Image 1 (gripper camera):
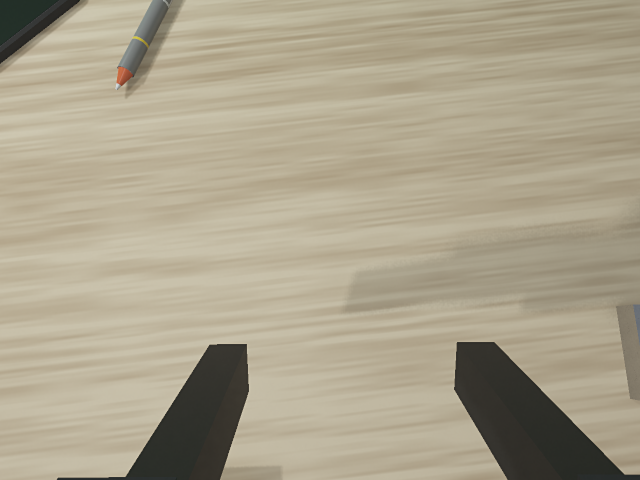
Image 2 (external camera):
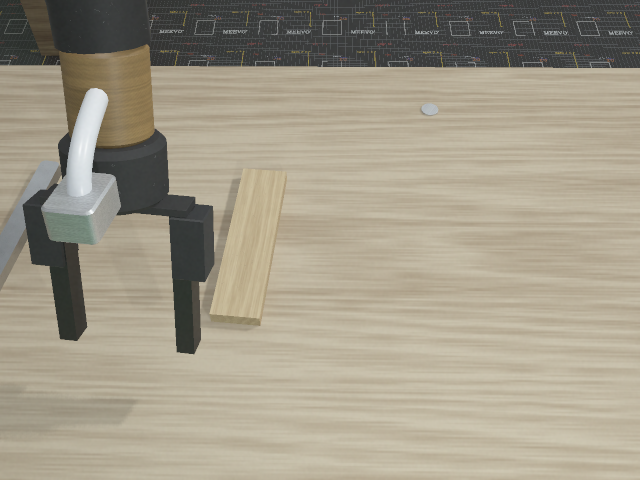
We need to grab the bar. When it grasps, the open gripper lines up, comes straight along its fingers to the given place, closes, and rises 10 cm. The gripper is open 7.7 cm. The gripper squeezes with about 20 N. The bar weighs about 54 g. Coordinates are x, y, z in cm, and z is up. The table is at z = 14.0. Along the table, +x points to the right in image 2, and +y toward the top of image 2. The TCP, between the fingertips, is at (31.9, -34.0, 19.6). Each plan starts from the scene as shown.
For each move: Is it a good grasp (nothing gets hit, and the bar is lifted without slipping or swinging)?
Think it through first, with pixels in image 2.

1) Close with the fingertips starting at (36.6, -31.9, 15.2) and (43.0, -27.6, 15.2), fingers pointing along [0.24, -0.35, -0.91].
Open fingertips: (203, 344) and (282, 300)
Their height above the table: 1.2 cm
Way in: clear.
The fingers overlap it by 0.5 cm from their tips.
They meet a corner or a slope.
That's too steep for friction to hold.
Answer: No.

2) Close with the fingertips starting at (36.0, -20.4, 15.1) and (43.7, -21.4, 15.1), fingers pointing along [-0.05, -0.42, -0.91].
Open fingertips: (209, 235) and (291, 243)
Their height above the table: 1.1 cm
Way in: clear.
The fingers overlap it by 0.6 cm from their tips.
Width at the pads: 4.2 cm
Once gripped, the pads press on it head-on.
Weight: about 54 g
Center of mass: (251, 241)
The pads can hold that.
Answer: Yes.

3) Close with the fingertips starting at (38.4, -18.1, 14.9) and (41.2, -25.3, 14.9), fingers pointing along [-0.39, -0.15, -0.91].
Open fingertips: (237, 217) and (262, 280)
Their height above the table: 0.9 cm
Way in: a finger hits the bar at (244, 202).
Answer: No.

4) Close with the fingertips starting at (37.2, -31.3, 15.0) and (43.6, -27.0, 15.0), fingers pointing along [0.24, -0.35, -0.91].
Open fingertips: (211, 339) and (289, 295)
Their height above the table: 1.0 cm
Way in: clear.
The fingers overlap it by 0.7 cm from their tips.
They meet a corner or a slope.
That's too steep for friction to hold.
Answer: No.

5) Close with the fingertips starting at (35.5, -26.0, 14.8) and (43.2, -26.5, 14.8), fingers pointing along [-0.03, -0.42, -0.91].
Open fingertips: (197, 287) and (284, 291)
Their height above the table: 0.8 cm
Way in: clear.
The fingers overlap it by 0.9 cm from their tips.
Width at the pads: 4.3 cm
Once gripped, the pads press on it about 5° from head-on.
Weight: about 54 g
Center of mass: (251, 241)
The pads can hold that.
Answer: Yes.
